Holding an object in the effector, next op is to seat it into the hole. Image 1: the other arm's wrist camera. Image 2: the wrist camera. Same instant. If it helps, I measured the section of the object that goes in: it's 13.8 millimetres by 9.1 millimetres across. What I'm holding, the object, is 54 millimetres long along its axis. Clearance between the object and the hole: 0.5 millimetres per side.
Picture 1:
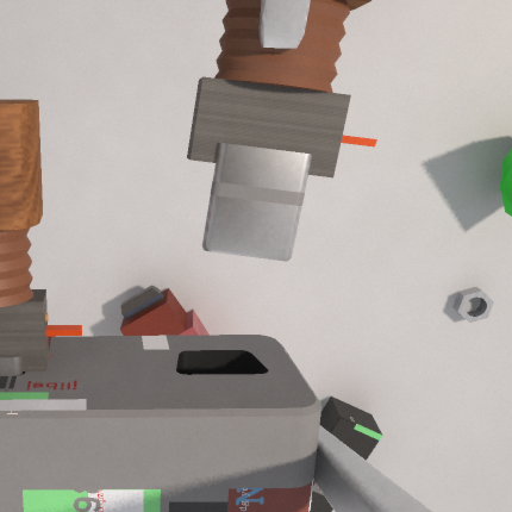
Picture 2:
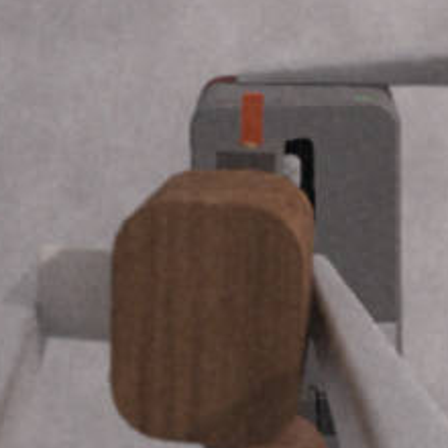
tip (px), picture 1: (242, 251)
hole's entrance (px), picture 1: (218, 361)
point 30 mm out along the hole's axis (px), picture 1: (228, 178)
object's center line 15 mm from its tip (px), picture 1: (260, 154)
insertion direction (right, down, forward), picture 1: [0.01, 0.94, 0.34]
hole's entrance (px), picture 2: (280, 186)
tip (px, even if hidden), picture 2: (264, 205)
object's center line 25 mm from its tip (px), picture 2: (243, 248)
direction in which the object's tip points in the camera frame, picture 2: [0.16, -0.10, 0.98]
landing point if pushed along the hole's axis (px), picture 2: (267, 165)
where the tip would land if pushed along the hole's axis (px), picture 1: (235, 357)
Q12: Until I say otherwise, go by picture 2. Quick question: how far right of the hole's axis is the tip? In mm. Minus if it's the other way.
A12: -2.1
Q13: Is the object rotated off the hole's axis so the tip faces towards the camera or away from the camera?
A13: away
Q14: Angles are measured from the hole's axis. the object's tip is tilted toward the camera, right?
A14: no
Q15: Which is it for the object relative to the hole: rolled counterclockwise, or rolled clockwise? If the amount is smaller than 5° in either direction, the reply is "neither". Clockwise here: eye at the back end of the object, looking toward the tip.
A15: neither
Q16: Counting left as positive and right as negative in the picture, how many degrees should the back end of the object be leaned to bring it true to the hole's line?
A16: -4°
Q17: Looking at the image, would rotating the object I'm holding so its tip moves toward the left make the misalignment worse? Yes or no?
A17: No
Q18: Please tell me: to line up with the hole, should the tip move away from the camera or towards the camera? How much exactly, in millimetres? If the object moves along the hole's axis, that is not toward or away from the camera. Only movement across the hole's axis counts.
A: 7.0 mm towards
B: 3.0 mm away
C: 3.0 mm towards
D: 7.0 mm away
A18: B
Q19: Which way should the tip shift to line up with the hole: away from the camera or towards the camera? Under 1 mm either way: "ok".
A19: away
